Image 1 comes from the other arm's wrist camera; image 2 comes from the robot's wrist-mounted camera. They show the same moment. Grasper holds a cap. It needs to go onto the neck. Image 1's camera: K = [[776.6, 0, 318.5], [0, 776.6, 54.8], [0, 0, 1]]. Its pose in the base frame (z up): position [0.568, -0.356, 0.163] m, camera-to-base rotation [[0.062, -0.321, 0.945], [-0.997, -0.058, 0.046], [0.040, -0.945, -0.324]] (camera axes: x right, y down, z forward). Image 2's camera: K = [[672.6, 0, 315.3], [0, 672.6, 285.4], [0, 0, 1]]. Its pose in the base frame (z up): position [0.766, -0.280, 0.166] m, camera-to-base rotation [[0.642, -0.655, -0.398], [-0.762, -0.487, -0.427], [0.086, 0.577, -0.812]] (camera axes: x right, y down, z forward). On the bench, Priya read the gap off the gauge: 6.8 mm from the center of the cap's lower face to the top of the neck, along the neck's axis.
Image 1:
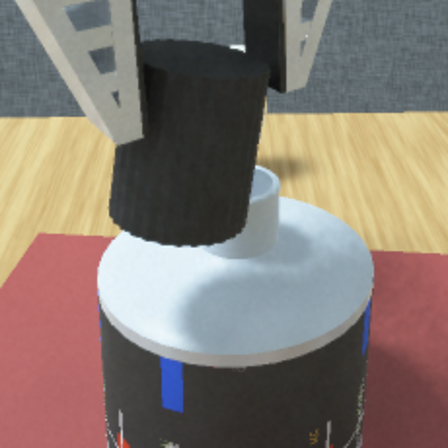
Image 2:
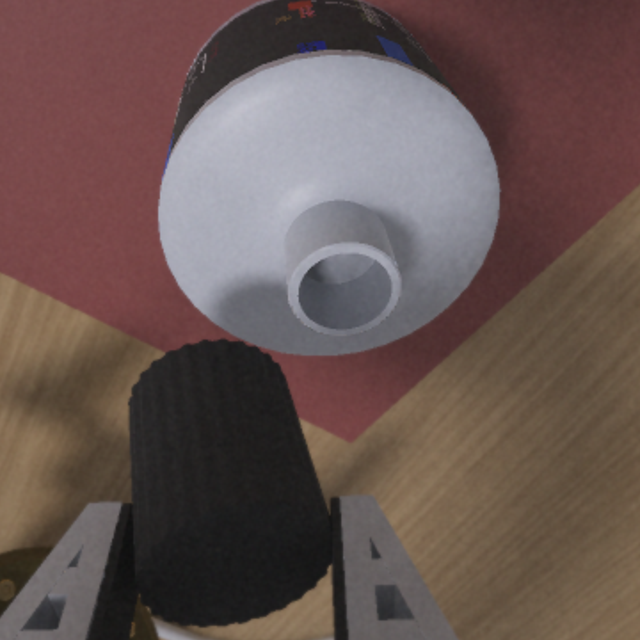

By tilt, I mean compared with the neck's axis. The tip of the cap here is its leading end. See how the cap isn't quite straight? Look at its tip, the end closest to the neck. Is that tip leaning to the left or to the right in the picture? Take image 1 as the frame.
Left
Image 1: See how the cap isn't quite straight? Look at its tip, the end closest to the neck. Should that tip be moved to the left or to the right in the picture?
Right
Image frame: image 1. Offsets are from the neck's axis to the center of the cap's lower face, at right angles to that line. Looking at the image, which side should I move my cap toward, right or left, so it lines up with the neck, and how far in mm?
Right, 12.5 mm
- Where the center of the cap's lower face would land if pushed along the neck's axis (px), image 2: (211,372)
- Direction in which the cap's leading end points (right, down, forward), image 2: [-0.25, -0.56, 0.79]
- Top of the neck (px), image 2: (345,292)
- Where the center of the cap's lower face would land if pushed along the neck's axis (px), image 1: (179,245)
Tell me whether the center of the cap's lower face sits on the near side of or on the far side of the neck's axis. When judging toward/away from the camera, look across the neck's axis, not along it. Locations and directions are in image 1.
Near side
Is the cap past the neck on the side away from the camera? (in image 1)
No
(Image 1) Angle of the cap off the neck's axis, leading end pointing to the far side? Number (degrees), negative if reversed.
-5
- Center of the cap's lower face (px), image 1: (178,214)
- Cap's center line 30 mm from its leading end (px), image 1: (199,64)
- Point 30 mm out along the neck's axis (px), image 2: (374,431)
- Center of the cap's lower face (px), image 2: (210,401)
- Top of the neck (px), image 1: (238,181)
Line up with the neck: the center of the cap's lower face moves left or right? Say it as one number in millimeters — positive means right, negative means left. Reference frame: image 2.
+23.2
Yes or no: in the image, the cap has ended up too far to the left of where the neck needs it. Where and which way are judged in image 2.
Yes
